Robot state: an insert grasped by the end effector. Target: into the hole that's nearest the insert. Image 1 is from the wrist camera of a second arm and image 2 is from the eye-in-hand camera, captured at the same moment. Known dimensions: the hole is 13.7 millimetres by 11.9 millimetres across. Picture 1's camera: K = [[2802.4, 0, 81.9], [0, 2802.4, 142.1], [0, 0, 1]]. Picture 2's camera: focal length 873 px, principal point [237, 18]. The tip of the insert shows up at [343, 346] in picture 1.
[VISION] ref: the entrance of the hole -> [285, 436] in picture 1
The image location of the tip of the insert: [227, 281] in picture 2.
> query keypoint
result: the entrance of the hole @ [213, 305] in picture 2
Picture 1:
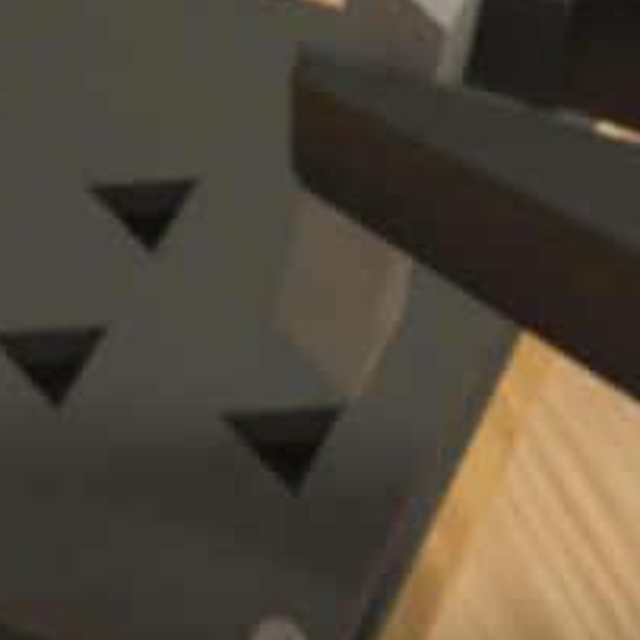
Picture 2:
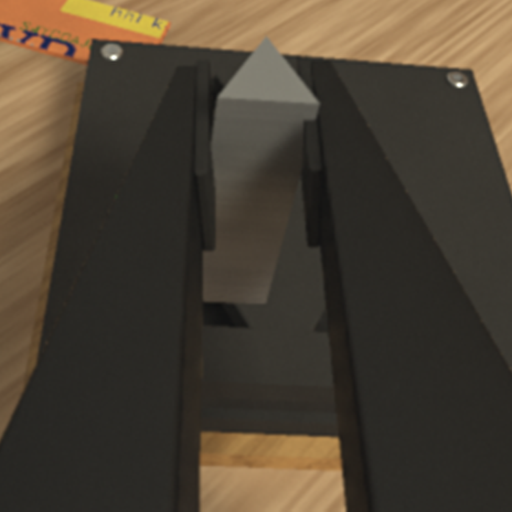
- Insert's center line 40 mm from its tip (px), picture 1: [406, 82]
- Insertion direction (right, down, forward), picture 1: [0.00, 0.71, 0.70]
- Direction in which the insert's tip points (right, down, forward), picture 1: [-0.08, 0.67, 0.74]
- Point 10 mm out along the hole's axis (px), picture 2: [219, 275]
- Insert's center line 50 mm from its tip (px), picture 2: [263, 100]
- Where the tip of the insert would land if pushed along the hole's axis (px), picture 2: [217, 332]
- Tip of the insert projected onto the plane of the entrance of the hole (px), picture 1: [334, 447]
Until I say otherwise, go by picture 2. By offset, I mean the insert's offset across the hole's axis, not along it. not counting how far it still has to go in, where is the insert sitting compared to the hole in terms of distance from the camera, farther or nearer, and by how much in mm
nearer, 5.2 mm
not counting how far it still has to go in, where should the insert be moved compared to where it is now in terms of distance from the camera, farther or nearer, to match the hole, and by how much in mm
farther, 5.2 mm
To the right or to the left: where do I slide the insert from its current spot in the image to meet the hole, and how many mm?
To the left, 1.7 mm
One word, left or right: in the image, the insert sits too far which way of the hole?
right
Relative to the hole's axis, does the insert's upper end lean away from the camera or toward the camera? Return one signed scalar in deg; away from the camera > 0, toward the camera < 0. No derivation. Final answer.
-6
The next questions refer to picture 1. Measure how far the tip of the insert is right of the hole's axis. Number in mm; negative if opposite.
5.4
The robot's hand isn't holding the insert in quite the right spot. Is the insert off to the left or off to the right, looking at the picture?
It's off to the right.
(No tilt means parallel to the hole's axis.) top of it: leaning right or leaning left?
right
